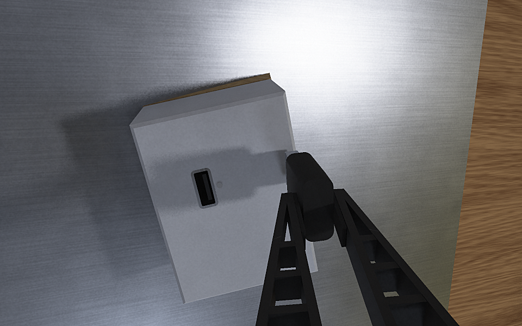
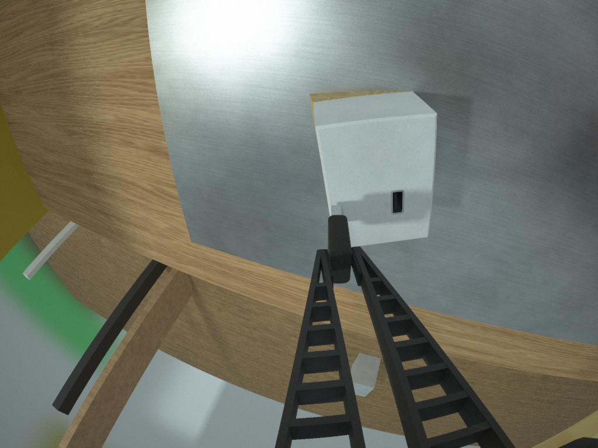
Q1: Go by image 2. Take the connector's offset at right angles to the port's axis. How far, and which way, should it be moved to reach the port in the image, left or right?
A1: 30.3 mm right
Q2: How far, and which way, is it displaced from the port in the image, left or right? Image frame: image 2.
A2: 30.3 mm left
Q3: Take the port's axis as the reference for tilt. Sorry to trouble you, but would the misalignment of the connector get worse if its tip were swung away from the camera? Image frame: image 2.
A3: Yes
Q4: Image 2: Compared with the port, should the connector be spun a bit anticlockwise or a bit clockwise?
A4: anticlockwise
